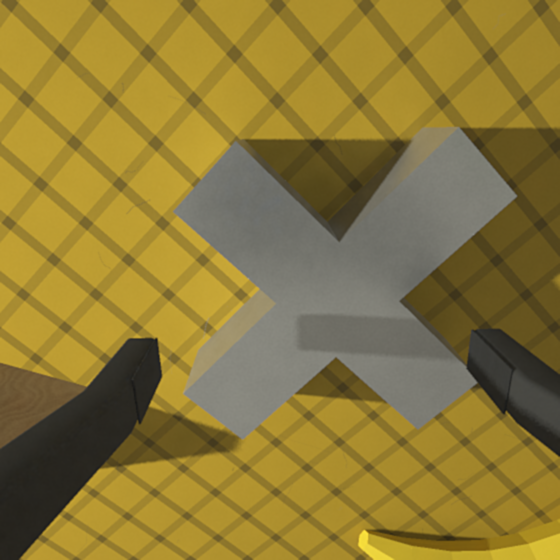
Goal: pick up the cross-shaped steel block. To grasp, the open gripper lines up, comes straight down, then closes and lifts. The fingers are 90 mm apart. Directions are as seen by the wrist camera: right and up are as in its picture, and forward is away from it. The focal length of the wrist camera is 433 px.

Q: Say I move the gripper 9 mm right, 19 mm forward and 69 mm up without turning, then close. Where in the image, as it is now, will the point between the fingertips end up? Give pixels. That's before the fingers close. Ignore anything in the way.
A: (335, 139)

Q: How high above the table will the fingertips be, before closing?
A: 16 mm

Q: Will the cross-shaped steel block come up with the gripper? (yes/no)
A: no

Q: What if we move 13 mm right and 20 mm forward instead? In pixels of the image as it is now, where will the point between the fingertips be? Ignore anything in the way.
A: (347, 343)

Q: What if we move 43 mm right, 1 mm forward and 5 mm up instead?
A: (462, 334)
